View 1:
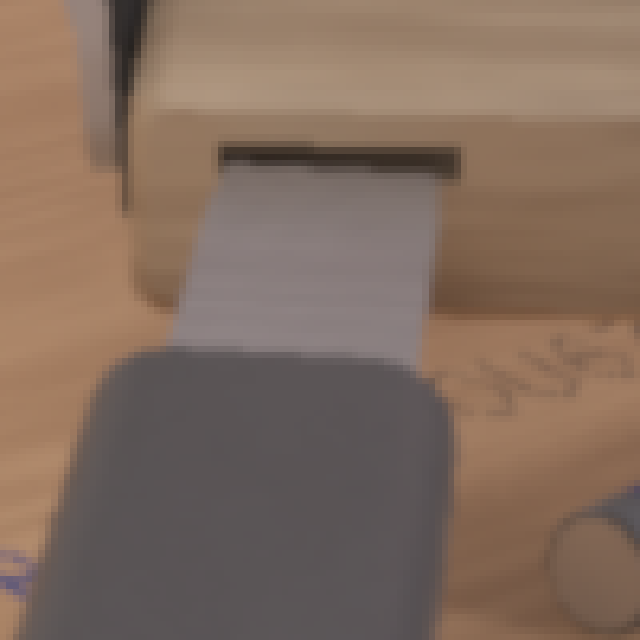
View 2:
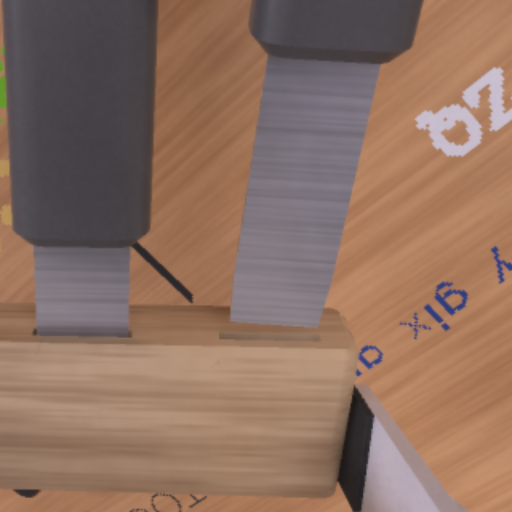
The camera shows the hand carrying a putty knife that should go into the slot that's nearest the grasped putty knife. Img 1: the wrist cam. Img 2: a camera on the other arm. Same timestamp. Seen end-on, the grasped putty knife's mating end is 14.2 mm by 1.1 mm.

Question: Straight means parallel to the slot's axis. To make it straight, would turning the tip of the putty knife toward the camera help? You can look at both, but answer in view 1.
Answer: Yes

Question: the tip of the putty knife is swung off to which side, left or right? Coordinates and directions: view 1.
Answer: right
